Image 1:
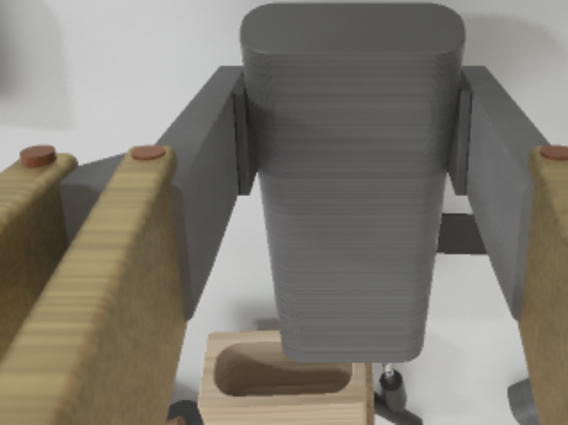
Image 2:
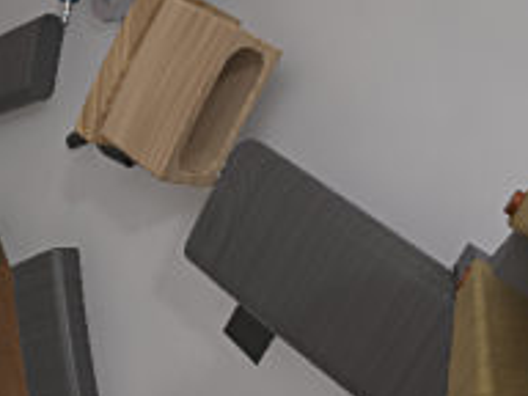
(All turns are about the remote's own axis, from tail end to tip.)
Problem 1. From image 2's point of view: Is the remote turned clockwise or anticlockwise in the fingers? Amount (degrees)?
0 degrees
